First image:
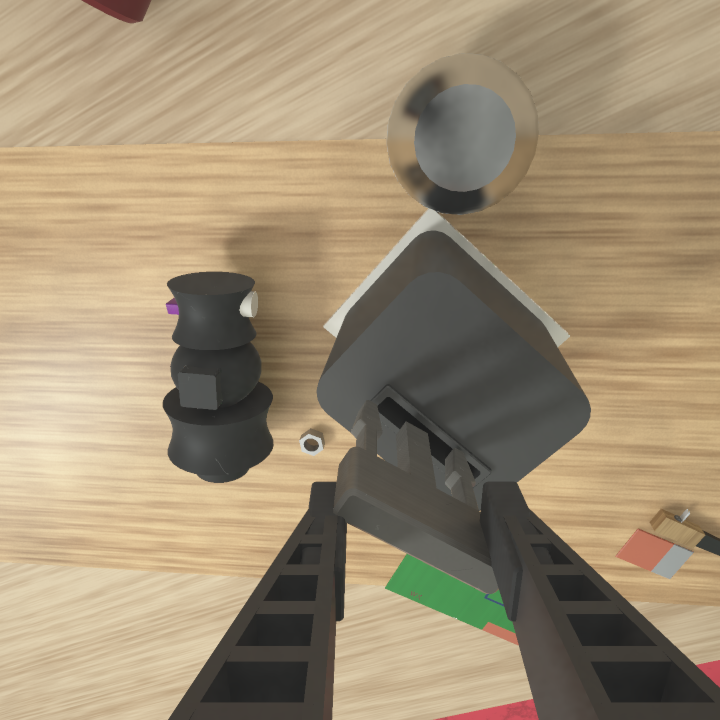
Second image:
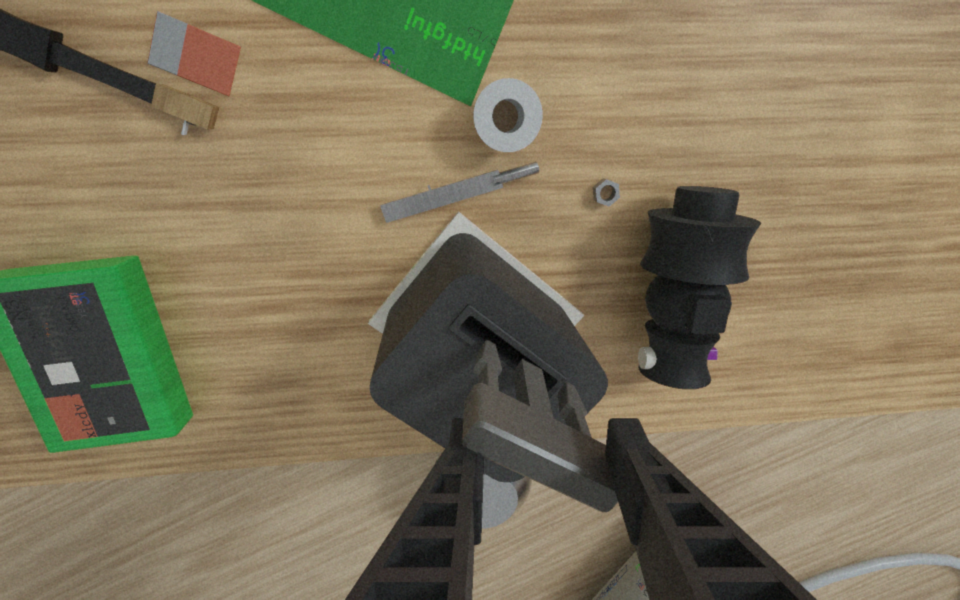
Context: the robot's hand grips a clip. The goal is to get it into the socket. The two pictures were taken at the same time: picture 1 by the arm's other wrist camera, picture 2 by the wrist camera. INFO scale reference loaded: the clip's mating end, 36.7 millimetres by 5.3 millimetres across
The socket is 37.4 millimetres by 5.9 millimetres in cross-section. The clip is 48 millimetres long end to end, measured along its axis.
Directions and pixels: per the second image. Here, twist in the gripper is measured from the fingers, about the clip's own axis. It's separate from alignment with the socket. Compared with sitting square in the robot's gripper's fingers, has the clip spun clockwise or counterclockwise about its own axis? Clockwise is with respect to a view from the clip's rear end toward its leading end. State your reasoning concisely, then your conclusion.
Across its leading end, its midline runs from (481, 346) to (570, 392)
Square in the fingers, that would run from (474, 370) to (579, 369)
So it's rolled about 31° clockwise
Final answer: Clockwise

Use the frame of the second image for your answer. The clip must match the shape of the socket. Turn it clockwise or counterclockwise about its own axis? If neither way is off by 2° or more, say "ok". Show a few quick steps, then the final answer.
Across its leading end, its midline runs from (481, 346) to (570, 392)
Matched to the socket, that would run from (487, 339) to (565, 399)
So it's rolled about 10° counterclockwise
Final answer: Clockwise

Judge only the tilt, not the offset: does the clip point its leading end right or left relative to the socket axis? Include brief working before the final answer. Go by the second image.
Leading end at (527, 370)
30 mm back along its center line: (537, 426)
If it were straight, that would be at (546, 423)
The difference has a component of 9.0 px left
At about 3.87 px/mm, that's 9.0 / 3.87 = 2.3 mm
Its rear end leans asin(2.3 / 30) = 4° that way, so its leading end points right
Final answer: Right

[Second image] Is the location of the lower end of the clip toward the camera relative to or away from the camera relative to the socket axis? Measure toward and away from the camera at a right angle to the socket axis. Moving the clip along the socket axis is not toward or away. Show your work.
The second image: leading end at (527, 370), socket at (509, 355)
The first image: leading end at (411, 433), socket at (429, 441)
Let g be the gap along the axis, d the offset away from the second image's camera, and s the offset to the right in the second image
s ≈ 3.8 mm
In the second image it looks 5.9 mm out along the axis: 0.45 g + 0.89 d - 0.02 s = 5.9
In the first image it looks -2.2 mm out along the axis: 0.52 g - 0.83 d + 0.2 s = -2.2
Solving: g = 2.8 mm, d = 5.3 mm
Final answer: Away

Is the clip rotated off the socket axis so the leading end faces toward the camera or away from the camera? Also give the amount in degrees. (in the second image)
0°
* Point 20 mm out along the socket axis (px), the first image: (429, 481)
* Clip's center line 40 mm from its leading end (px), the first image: (421, 522)
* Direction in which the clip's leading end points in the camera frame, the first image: [0.03, -0.37, 0.93]
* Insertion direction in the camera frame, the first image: [0.11, -0.39, 0.91]
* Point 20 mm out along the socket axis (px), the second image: (519, 386)
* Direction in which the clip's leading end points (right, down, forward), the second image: [-0.03, -0.37, 0.93]
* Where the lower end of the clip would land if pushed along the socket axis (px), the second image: (525, 366)
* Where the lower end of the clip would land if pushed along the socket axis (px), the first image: (411, 428)

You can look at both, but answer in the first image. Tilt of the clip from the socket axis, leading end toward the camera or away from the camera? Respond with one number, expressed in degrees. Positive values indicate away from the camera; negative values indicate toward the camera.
1
